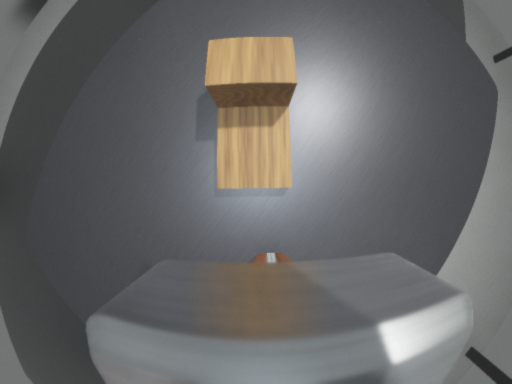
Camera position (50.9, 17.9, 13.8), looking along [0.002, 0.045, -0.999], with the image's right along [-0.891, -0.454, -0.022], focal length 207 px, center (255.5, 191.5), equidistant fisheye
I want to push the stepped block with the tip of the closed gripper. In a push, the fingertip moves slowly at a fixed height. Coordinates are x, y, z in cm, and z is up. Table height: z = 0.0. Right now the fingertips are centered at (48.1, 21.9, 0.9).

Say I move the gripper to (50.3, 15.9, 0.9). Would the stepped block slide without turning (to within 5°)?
No

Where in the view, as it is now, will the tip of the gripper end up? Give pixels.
(282, 159)

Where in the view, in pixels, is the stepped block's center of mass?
(252, 100)
